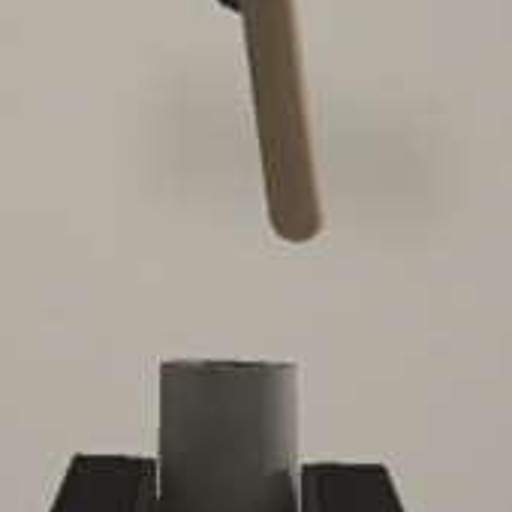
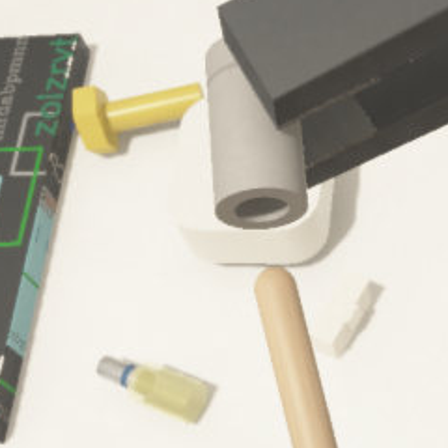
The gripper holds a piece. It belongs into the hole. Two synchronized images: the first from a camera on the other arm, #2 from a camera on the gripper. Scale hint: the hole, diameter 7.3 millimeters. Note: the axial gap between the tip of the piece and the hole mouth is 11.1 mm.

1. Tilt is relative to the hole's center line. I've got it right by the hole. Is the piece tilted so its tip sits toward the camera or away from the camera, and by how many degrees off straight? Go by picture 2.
Tip toward the camera, 8°
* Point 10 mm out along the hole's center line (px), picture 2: (267, 280)

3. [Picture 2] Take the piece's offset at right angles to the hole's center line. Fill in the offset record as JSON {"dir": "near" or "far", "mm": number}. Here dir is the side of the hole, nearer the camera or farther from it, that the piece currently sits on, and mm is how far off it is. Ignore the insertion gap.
{"dir": "near", "mm": 6.7}

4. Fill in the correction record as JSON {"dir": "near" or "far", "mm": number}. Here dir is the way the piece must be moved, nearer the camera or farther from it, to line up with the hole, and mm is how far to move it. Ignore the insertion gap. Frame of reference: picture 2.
{"dir": "far", "mm": 6.7}
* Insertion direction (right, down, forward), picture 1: [-0.02, 0.97, -0.23]
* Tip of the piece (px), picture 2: (270, 268)
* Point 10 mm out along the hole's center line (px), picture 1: (228, 253)
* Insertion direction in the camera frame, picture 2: [-0.09, -0.96, 0.28]
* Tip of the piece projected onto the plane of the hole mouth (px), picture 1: (302, 366)
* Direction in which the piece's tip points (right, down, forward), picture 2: [-0.24, -0.96, 0.14]
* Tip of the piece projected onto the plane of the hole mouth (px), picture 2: (263, 185)
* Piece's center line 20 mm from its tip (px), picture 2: (310, 427)
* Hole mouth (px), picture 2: (261, 209)
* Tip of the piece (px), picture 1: (300, 241)

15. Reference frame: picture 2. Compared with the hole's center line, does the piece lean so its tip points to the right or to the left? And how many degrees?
Left, 9°

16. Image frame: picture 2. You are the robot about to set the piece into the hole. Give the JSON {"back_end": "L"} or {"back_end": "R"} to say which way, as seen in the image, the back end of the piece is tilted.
{"back_end": "R"}
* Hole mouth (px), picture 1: (228, 364)
